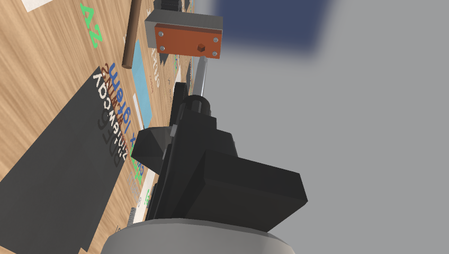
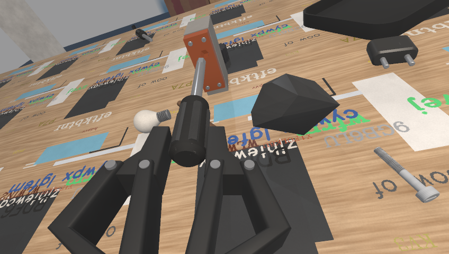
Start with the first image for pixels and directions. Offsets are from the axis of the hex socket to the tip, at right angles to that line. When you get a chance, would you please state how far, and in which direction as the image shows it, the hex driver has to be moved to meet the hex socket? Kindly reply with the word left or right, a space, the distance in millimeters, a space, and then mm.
left 4.1 mm
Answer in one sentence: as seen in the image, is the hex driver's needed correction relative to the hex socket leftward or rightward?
Its needed correction is leftward.
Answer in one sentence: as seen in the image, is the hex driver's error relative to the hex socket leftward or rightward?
Its error is rightward.
